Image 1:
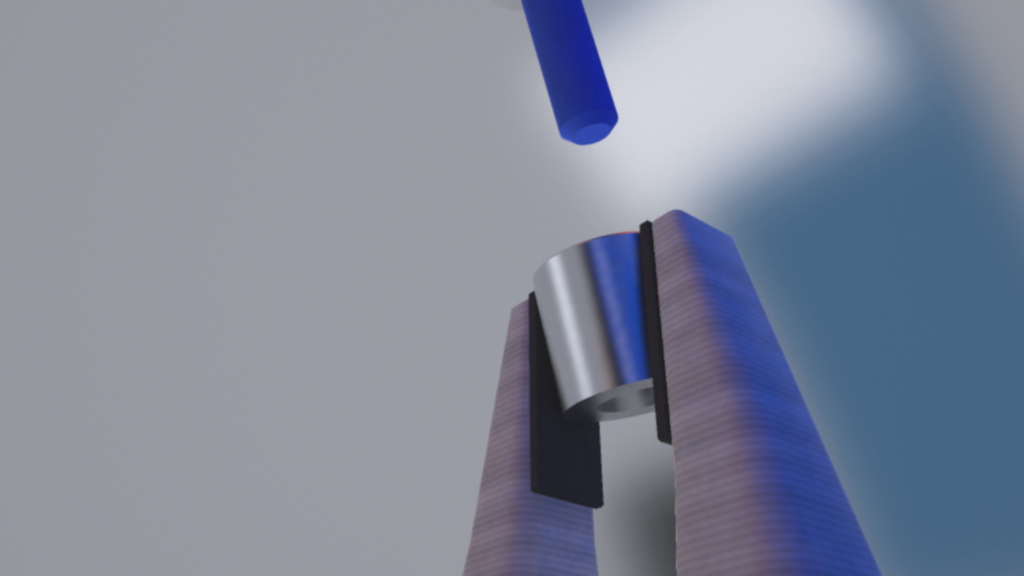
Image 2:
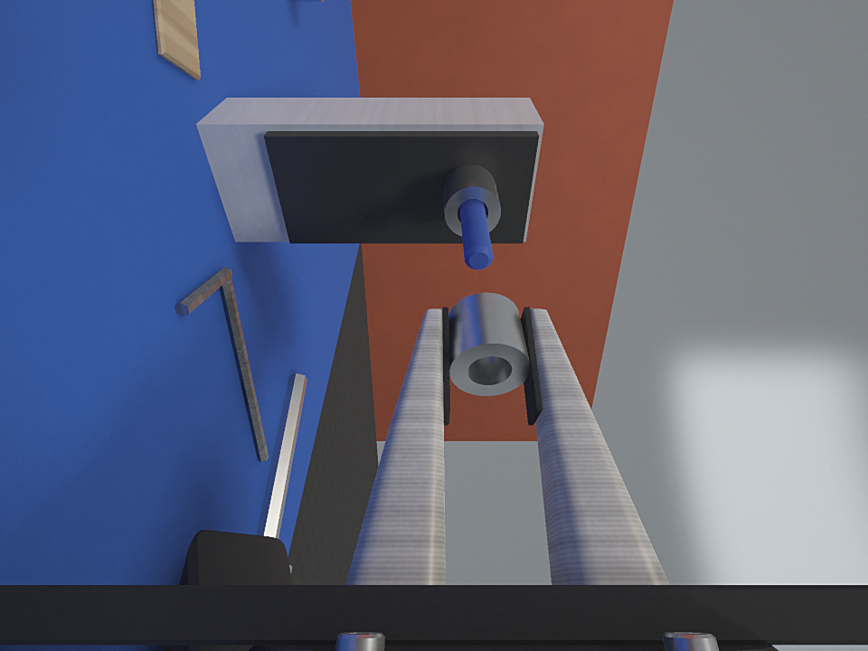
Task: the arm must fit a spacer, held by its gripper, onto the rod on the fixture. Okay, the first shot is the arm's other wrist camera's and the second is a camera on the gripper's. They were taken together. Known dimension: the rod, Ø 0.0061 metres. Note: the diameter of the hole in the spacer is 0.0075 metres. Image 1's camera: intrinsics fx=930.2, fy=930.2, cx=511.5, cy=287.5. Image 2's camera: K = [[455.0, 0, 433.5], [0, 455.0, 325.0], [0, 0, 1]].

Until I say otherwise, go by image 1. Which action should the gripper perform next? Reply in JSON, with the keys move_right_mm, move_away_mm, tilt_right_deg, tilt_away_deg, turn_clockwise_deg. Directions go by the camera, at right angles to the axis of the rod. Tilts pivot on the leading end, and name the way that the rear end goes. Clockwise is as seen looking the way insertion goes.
{"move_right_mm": 2.3, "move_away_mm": 2.9, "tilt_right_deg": 2, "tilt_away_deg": 1, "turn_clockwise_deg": 0}
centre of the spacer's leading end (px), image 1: (604, 263)
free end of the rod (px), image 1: (591, 134)
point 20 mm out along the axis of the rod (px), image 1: (648, 322)
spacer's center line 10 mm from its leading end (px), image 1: (631, 366)
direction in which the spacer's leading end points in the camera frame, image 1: [-0.20, -0.92, 0.35]
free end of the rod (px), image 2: (479, 260)
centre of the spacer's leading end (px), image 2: (483, 319)
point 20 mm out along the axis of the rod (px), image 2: (487, 324)
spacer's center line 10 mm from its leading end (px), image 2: (488, 358)
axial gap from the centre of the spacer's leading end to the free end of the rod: 14.3 mm
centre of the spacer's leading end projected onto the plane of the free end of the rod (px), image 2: (477, 275)
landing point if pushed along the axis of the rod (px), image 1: (565, 128)
